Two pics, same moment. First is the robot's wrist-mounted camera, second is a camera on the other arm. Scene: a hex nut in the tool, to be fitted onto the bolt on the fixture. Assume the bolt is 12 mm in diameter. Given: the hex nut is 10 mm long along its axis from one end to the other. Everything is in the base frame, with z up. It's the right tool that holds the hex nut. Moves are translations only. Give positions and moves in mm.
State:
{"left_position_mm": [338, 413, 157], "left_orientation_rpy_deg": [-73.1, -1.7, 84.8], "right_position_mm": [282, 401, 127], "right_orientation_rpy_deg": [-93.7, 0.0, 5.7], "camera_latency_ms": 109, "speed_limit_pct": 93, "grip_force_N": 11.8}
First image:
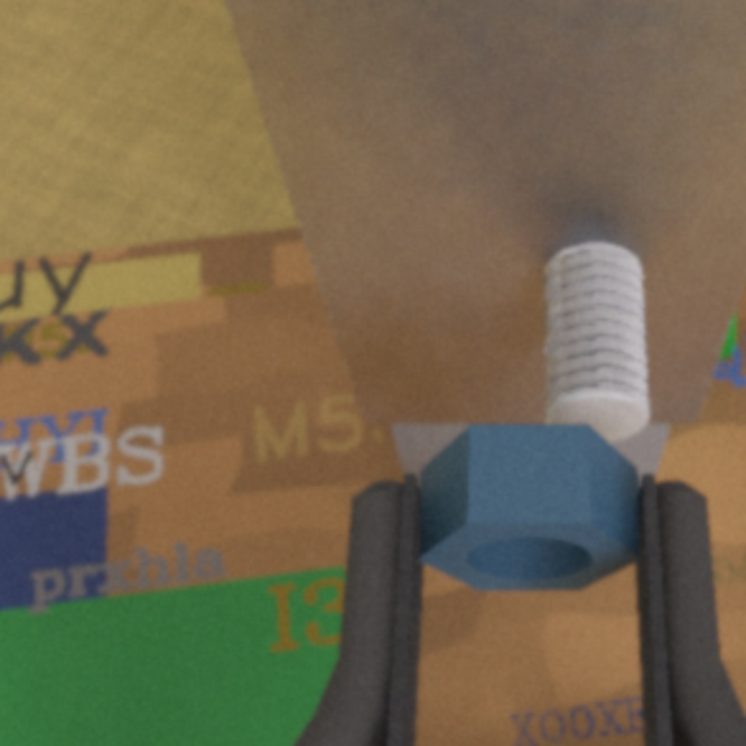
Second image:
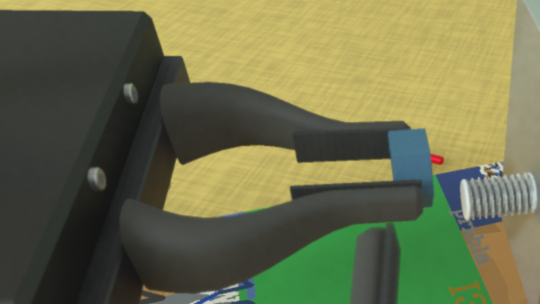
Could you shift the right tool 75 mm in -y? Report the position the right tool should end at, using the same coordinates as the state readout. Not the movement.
[282, 326, 127]
